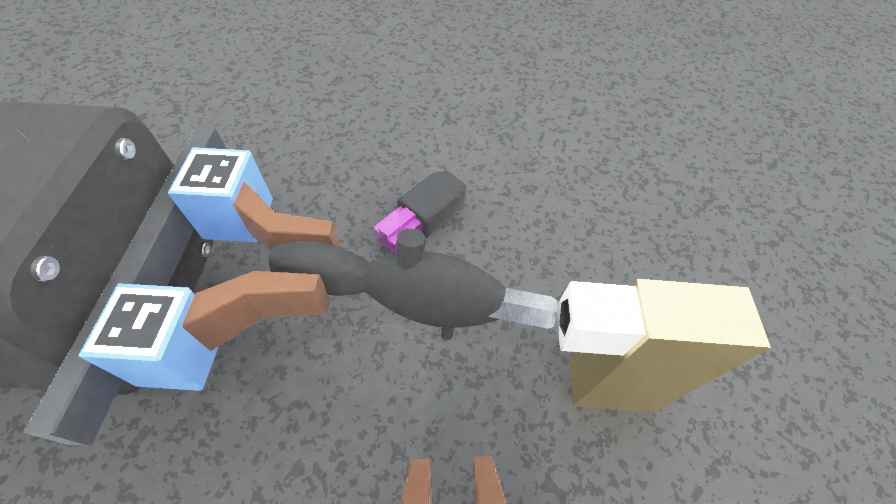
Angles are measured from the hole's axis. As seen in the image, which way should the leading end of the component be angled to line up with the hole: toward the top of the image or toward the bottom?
top
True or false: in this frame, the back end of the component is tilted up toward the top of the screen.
True
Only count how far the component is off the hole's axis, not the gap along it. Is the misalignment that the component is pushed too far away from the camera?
Yes
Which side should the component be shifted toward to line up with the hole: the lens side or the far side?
the lens side
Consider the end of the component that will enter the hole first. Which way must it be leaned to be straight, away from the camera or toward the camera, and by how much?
Away from the camera, 3.8°
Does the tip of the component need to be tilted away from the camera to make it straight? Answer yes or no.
yes
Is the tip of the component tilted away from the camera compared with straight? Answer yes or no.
no
